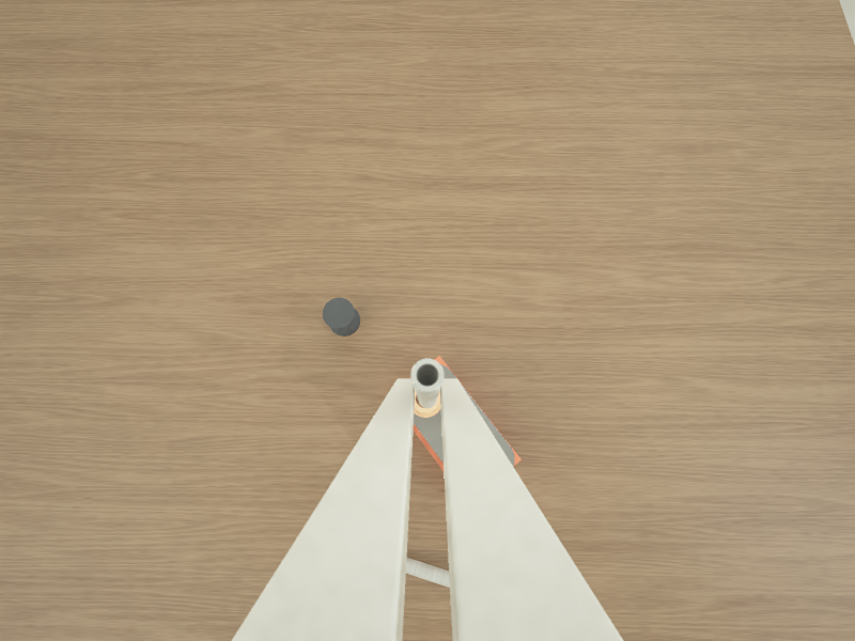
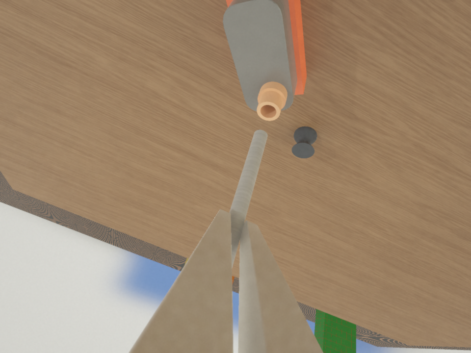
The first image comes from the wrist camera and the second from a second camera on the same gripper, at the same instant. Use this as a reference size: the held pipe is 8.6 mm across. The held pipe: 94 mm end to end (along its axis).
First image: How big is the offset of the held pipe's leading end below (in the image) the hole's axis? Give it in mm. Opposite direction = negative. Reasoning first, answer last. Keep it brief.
Tip at (427, 399), hole at (425, 397)
Gap along the axis ≈ 26.3 mm
Pushed straight in, it lands at (427, 402)
Its miss has a component of 4.7 px down in the image
Scale that way ≈ 1.85 px/mm
Offset = 4.7 / 1.85 = 2.5 mm
So: 2.5

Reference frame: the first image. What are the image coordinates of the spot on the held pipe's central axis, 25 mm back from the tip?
(427, 395)

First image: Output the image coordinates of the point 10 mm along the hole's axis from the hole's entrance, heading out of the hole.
(425, 396)

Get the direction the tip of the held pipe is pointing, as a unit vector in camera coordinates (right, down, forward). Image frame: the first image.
[0.00, 0.26, 0.97]

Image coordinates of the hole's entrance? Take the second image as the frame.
(268, 111)

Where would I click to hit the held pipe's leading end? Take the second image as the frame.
(260, 134)

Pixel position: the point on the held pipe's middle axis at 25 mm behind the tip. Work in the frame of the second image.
(252, 165)

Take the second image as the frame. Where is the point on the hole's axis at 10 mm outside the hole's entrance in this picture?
(265, 121)

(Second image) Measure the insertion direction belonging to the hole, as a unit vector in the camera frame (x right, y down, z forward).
[0.25, -0.78, 0.58]

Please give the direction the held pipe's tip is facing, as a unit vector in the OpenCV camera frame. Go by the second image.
[0.25, -0.78, 0.58]

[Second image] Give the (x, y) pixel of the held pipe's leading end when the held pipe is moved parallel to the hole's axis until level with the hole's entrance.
(268, 108)

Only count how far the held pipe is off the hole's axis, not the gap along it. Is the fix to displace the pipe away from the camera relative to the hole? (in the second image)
Yes
